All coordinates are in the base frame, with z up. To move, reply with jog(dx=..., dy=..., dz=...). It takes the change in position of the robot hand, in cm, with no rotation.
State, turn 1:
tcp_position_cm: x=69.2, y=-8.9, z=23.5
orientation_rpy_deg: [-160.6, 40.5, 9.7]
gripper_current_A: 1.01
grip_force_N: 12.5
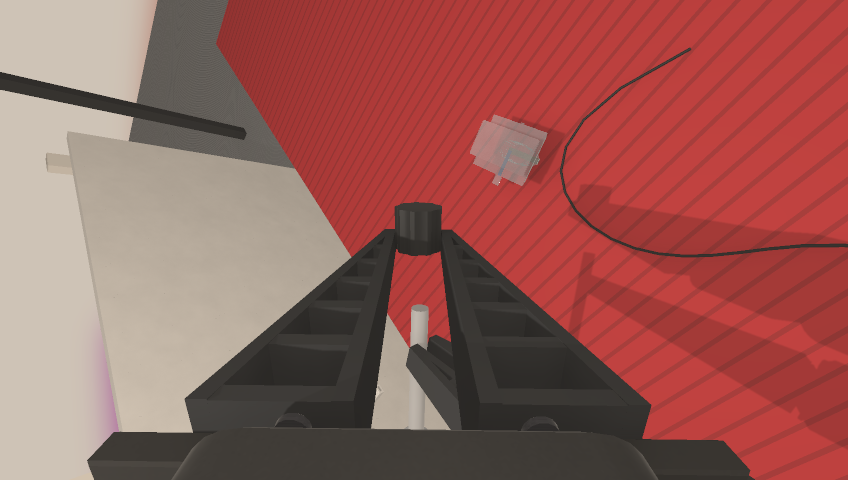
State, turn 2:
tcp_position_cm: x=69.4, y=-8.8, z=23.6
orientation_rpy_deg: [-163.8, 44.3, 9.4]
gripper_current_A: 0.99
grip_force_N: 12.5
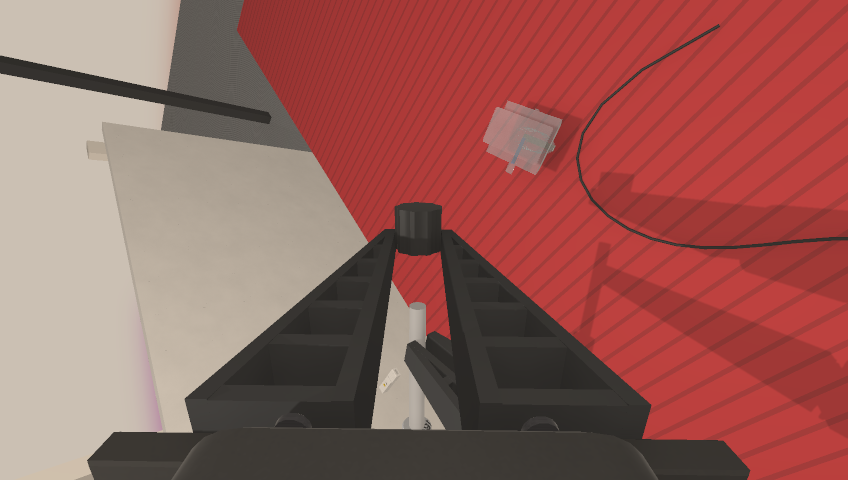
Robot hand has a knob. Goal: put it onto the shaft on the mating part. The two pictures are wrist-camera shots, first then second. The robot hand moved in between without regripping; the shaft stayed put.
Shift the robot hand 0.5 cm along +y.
jog(dx=0.0, dy=0.5, dz=0.0)
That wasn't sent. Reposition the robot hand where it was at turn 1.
jog(dx=-0.2, dy=-0.1, dz=-0.1)
